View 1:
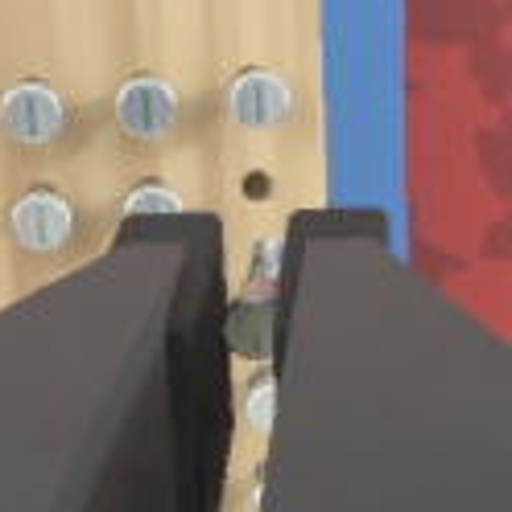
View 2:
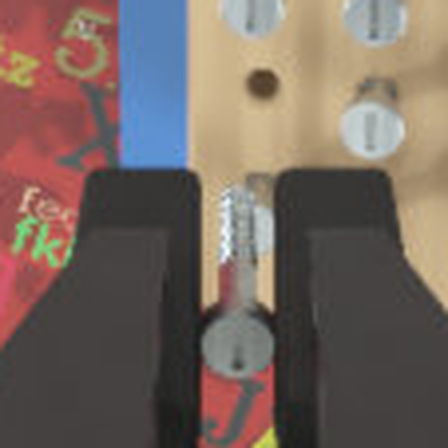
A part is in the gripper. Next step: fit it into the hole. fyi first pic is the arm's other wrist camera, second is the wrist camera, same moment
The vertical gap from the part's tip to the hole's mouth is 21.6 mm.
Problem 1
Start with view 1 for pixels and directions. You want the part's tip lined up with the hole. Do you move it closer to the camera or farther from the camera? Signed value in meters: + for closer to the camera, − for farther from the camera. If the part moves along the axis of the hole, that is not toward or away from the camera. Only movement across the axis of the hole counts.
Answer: 0.000
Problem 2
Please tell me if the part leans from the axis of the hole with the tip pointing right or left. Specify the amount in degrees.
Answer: 9 degrees right
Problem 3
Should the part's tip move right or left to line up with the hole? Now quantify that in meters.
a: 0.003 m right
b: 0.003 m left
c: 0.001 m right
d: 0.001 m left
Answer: c
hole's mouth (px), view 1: (257,188)
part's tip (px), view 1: (269,250)
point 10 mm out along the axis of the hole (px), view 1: (267,215)
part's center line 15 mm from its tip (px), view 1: (260,305)
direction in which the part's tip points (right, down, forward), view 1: [-0.03, -0.35, 0.94]
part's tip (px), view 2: (237,200)
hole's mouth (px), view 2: (262,86)
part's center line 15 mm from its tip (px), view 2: (237,300)
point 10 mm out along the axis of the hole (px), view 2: (246,134)
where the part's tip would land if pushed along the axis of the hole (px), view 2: (272,87)
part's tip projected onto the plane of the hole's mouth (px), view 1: (247,188)
